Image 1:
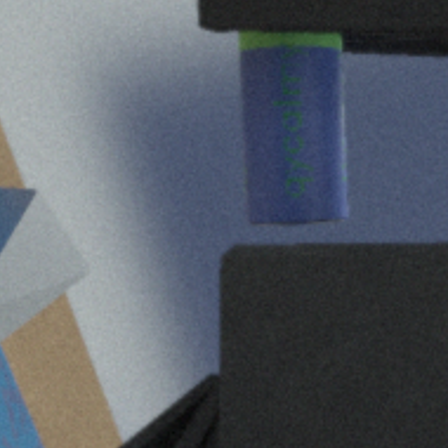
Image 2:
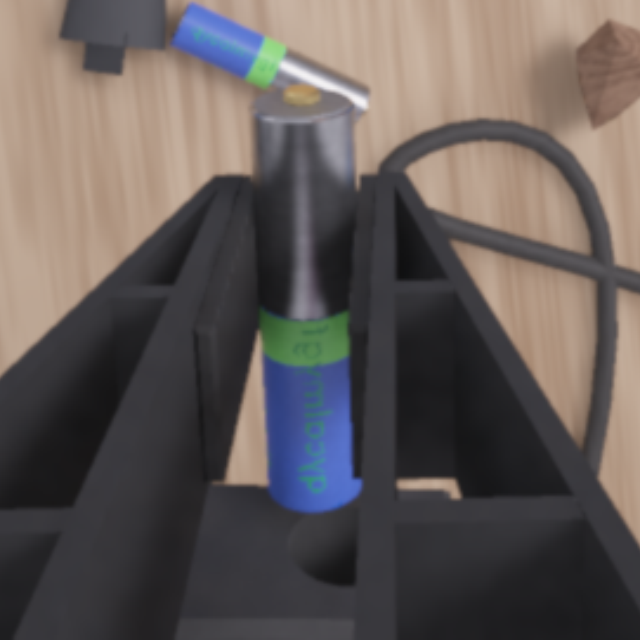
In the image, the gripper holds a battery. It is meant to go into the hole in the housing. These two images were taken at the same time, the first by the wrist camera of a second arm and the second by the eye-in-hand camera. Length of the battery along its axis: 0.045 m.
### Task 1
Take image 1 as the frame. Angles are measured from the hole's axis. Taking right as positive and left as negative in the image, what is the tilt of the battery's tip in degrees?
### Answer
2°
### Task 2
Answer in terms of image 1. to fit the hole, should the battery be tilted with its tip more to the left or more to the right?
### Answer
left
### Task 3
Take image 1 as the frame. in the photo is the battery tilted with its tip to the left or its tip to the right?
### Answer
right
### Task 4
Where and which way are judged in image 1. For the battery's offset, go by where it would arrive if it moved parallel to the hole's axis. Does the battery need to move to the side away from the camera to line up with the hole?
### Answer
Yes
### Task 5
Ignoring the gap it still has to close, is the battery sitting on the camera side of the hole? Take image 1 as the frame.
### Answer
Yes
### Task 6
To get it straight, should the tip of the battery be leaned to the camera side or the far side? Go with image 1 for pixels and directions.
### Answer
Lean it 7° to the camera side.
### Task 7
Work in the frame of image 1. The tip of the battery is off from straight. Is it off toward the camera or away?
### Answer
away
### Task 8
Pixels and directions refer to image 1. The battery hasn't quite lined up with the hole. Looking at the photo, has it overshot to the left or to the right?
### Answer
It has overshot to the left.
